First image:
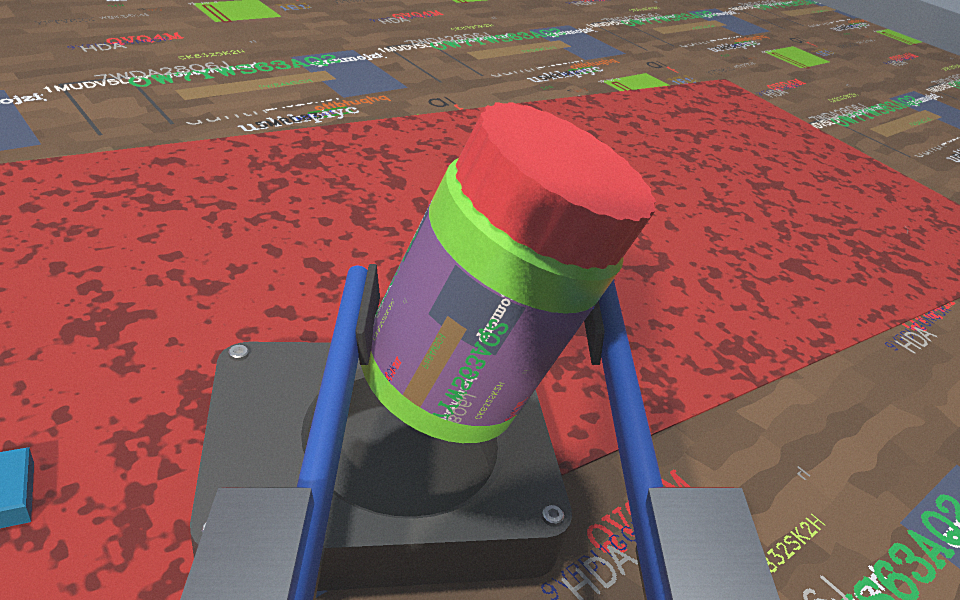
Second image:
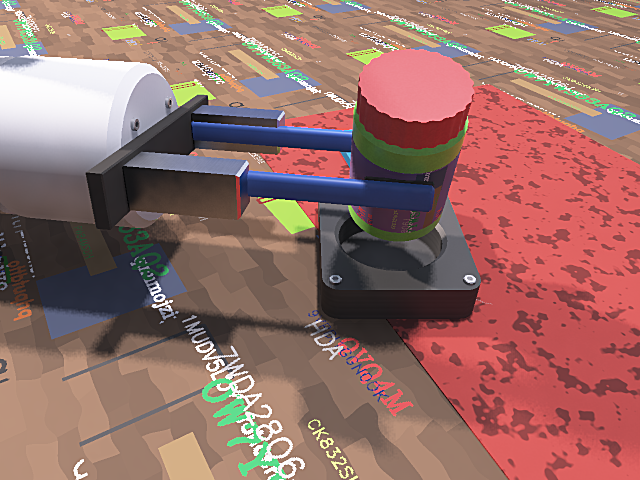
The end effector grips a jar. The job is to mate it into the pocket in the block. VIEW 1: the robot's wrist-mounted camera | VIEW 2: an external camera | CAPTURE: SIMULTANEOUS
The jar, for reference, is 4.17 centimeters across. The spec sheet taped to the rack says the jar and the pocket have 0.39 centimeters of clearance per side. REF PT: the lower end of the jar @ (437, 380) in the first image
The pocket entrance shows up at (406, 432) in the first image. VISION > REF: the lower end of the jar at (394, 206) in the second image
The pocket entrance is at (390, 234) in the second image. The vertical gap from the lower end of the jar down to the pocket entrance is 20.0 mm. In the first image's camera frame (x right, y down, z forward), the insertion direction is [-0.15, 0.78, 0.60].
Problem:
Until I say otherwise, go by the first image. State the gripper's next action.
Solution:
Swing the jar's tail end 17 degrees left, pivoting on its lower end. Move the jar 5.9 mm left. Then push it straight in.
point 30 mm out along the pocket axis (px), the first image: (417, 347)
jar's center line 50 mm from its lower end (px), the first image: (532, 222)
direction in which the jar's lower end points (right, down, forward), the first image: [-0.43, 0.72, 0.54]
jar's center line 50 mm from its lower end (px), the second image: (409, 119)
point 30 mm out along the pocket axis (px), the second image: (397, 180)
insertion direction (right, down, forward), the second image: [-0.02, 0.79, 0.61]
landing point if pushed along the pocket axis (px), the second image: (389, 241)
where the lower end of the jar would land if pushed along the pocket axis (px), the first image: (428, 435)
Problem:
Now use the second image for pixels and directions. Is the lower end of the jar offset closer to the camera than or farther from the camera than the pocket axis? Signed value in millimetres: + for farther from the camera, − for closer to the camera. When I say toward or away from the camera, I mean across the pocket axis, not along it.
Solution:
-5.9
